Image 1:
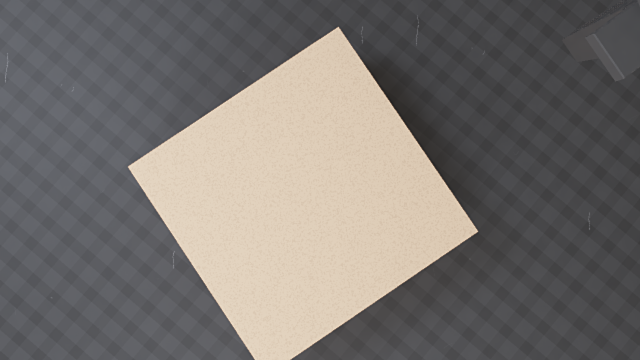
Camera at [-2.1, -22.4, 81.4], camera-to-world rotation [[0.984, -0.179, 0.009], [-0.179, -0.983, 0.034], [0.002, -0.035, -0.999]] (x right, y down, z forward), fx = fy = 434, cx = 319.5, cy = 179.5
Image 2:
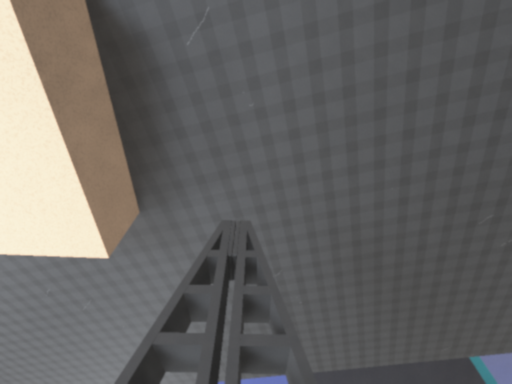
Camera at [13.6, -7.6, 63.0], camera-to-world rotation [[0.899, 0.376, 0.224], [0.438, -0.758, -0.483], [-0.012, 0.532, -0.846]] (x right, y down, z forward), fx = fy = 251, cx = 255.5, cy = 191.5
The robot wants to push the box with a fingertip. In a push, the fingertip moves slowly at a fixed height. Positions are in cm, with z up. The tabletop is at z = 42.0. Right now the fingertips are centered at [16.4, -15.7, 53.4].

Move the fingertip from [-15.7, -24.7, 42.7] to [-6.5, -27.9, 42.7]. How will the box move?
It slides, and turns counterclockwise by about 20° (seen from above).
